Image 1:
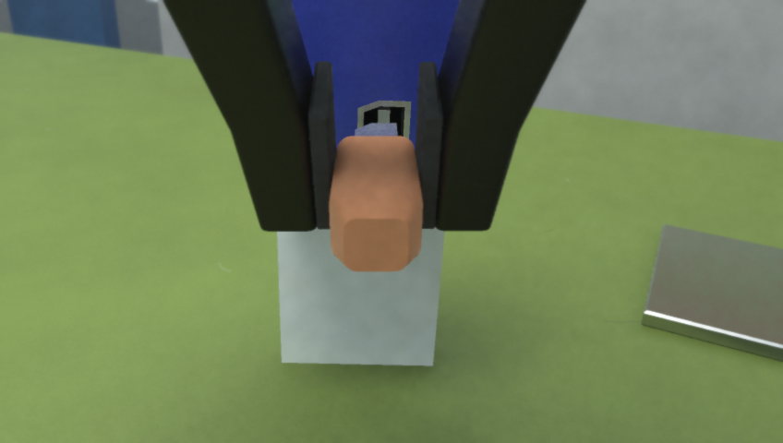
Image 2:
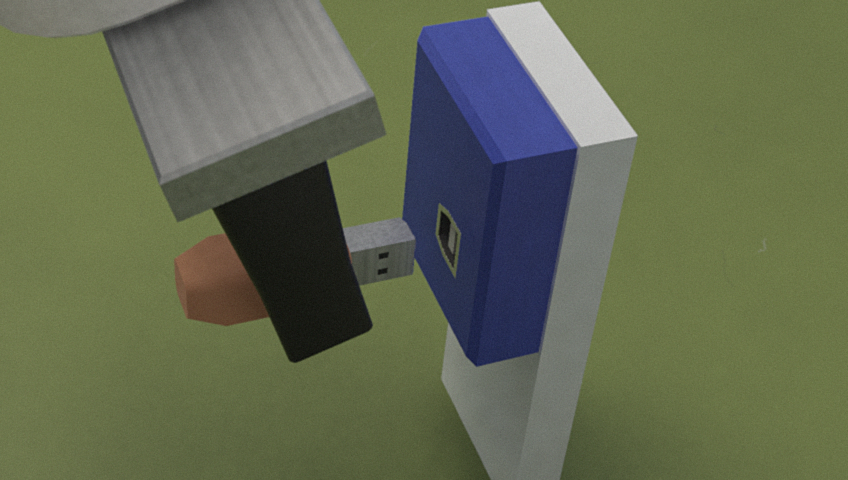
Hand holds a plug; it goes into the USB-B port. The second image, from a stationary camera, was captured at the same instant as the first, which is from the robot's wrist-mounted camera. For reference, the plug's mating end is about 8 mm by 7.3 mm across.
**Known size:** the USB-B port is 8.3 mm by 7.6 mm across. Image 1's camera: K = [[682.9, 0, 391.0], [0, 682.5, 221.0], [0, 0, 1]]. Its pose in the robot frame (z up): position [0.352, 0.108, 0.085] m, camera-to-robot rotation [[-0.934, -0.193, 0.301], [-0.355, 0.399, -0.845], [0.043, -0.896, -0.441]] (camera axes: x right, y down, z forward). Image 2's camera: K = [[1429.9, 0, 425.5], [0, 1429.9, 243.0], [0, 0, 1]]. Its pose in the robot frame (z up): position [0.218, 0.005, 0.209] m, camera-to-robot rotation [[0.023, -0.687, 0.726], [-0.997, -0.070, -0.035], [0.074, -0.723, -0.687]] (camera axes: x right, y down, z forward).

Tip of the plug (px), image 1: (375, 144)
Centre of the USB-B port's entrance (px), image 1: (383, 127)
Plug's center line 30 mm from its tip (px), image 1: (376, 215)
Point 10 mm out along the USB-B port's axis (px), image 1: (384, 146)
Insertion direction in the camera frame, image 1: [-0.02, -0.44, 0.90]
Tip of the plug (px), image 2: (407, 243)
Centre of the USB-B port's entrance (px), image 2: (447, 237)
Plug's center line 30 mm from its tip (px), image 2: (234, 277)
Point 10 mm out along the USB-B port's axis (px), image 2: (392, 248)
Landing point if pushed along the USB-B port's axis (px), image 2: (444, 235)
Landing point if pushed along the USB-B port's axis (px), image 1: (375, 131)
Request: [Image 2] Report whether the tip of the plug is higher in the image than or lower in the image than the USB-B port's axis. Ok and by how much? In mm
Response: Higher, 0.4 mm
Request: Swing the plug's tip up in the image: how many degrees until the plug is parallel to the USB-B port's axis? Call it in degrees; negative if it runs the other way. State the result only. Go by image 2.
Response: +0.3
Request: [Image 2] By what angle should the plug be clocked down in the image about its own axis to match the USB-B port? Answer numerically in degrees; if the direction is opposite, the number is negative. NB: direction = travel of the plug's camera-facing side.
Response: +2.0
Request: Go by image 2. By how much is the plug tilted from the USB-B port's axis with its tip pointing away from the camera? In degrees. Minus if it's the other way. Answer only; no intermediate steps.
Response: +0.3
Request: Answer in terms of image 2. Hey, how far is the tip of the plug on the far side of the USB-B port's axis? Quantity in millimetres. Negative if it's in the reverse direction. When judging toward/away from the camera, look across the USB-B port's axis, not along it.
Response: +1.6
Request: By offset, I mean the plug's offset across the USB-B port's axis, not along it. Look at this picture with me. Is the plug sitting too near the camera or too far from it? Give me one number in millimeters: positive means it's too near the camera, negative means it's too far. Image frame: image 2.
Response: -1.6 mm
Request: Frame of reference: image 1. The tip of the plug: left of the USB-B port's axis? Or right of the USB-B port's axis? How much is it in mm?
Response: Left, 1.5 mm
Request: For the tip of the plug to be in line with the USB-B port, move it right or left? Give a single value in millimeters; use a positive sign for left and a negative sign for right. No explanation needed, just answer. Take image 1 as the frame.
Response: -1.5
